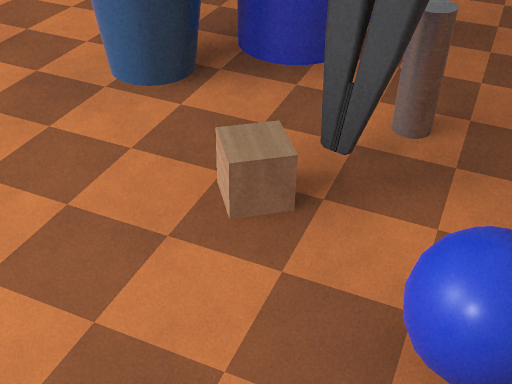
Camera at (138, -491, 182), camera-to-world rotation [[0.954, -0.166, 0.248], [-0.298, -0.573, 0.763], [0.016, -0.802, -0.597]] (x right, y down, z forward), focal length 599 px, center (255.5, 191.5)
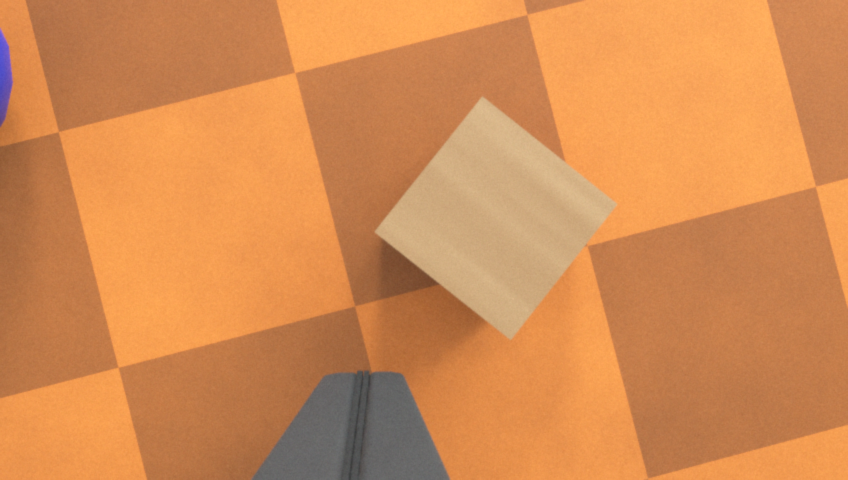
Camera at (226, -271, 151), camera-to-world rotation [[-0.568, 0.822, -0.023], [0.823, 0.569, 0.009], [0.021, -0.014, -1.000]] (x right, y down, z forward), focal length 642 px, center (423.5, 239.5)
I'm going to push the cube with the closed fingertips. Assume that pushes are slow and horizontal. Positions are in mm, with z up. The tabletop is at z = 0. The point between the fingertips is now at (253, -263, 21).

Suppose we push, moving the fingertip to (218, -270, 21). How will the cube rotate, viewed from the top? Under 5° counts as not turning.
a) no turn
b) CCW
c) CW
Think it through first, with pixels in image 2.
The push goes from (363, 380) to (436, 217).
In image 2, it goes mostly up.
The center of mass is at (486, 221).
The push's line passes left of the center of mass.
Pushing up, left of the center of mass, turns it clockwise.
Answer: c

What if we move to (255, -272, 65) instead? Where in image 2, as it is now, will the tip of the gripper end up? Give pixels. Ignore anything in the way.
(279, 423)

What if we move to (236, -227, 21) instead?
(560, 410)

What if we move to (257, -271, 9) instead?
(328, 364)
